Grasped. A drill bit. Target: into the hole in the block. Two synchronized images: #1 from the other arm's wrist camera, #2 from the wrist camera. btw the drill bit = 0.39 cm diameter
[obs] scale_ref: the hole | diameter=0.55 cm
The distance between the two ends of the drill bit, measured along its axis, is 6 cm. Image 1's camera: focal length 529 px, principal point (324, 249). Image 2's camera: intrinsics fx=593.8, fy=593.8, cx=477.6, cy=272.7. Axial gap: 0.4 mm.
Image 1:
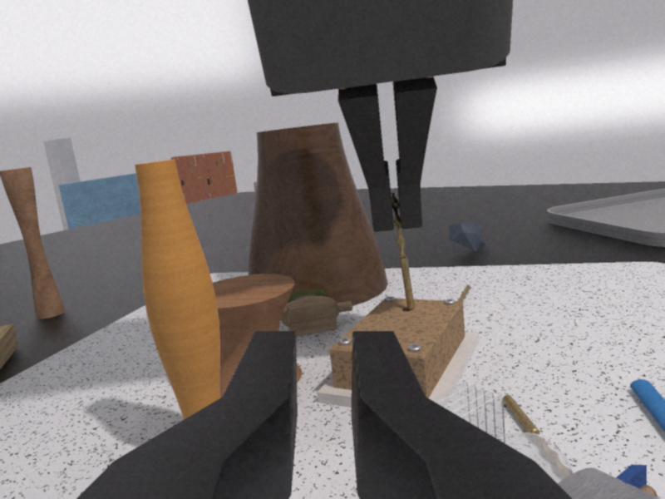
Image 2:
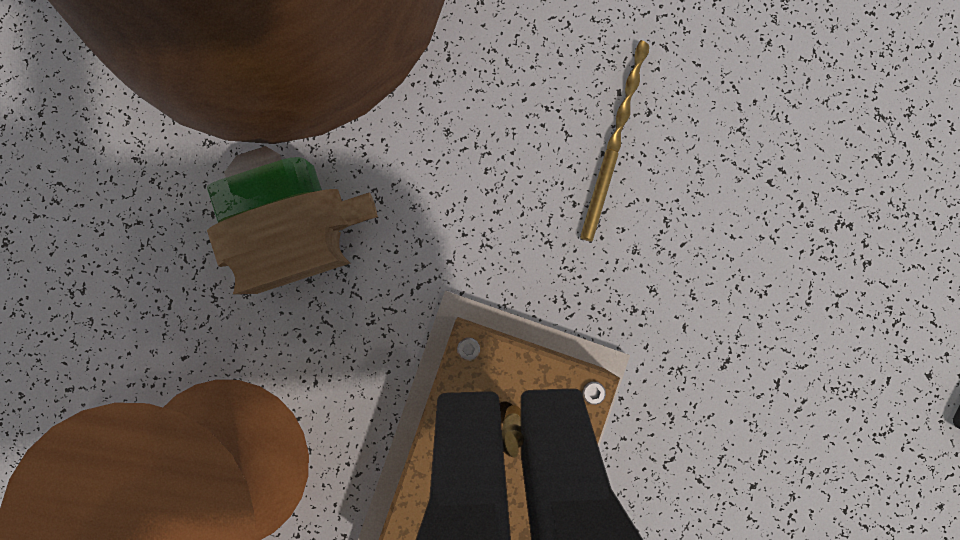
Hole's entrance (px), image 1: (407, 309)
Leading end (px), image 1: (411, 308)
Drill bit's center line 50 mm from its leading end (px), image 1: (396, 212)
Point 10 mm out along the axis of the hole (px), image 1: (405, 291)
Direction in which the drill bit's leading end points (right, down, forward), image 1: [0.17, 0.98, 0.08]
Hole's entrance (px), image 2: (504, 412)
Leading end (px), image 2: (513, 413)
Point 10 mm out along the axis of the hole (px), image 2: (506, 421)
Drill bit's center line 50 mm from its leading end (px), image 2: (512, 436)
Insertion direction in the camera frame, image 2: [0.00, 0.03, 1.00]
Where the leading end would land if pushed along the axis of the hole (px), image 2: (513, 412)
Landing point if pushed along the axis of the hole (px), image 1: (411, 309)
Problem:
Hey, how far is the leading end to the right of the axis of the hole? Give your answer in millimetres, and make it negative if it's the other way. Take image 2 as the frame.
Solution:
+2.2
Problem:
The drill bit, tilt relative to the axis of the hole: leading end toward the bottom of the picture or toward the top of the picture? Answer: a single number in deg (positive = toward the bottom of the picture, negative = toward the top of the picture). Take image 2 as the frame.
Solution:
+7
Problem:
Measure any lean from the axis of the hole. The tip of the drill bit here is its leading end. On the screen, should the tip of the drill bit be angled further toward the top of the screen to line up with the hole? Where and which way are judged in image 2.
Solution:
Yes
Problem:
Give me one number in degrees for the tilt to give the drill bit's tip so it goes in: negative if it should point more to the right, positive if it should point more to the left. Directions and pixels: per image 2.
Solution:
+4°
